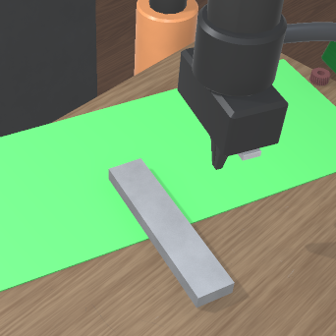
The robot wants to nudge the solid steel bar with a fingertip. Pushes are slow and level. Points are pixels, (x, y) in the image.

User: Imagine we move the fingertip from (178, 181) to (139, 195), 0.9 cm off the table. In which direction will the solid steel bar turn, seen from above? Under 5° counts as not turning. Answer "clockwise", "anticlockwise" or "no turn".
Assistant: anticlockwise

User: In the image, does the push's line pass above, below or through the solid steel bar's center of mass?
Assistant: Above it

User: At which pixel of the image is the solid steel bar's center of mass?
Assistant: (166, 226)

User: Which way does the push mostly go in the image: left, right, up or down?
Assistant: left
